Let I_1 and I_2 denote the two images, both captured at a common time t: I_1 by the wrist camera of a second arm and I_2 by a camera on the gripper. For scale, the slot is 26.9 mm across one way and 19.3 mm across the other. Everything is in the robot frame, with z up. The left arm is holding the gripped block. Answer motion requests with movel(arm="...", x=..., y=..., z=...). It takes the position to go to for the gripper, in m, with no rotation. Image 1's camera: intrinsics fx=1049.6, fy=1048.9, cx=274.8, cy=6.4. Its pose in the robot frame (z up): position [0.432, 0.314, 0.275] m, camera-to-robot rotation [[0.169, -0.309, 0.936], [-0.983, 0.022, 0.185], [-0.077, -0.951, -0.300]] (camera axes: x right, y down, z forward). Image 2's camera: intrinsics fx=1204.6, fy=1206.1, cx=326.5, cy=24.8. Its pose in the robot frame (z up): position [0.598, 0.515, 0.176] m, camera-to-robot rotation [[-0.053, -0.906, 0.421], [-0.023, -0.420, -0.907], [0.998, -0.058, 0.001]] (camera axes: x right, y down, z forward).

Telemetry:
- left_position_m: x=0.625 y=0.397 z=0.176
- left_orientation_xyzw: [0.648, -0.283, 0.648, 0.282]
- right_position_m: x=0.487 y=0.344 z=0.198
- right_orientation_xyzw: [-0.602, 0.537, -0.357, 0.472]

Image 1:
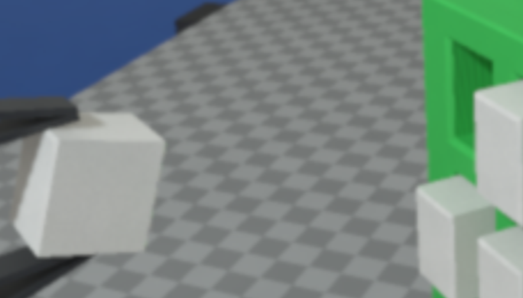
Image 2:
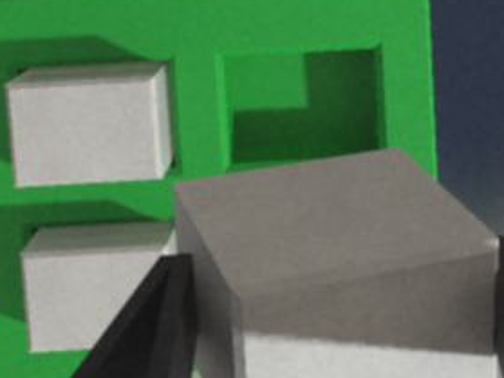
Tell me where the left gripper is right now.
x=0.625 y=0.397 z=0.176
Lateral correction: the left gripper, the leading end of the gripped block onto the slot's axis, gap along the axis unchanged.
movel(arm="left", x=0.624, y=0.396, z=0.176)
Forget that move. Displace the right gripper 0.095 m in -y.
movel(arm="right", x=0.487, y=0.249, z=0.198)
